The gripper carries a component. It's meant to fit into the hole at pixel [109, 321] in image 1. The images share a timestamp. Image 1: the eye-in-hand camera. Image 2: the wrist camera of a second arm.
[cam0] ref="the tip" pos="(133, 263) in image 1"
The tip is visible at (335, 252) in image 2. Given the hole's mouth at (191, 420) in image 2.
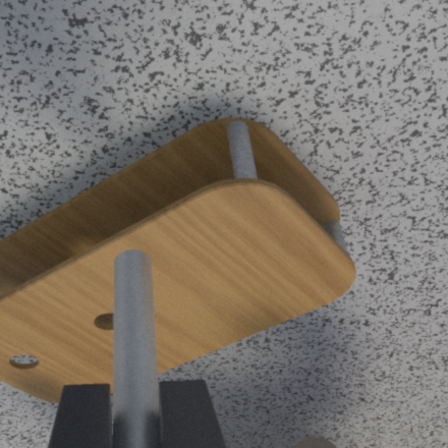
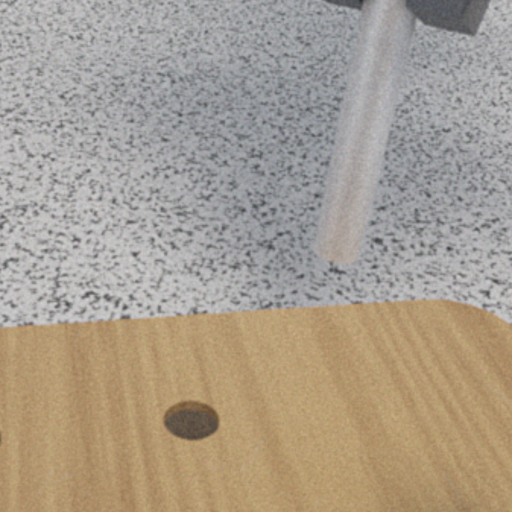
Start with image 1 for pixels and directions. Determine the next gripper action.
Tilt the component's rear end 10 degrees away from the viewer, pivoting on its tip. Move the component 6.1 mm to the left and 40.9 mm away from the viewer. Then guide it straight in.
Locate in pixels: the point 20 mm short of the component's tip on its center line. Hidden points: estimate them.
(134, 331)
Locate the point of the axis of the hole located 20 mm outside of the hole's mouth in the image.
(110, 388)
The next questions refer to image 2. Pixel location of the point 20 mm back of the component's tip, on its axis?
(360, 143)
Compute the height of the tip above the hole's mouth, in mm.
10.4
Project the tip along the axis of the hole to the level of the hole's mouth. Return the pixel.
(326, 300)
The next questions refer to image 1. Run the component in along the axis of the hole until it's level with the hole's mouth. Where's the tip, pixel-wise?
(131, 227)
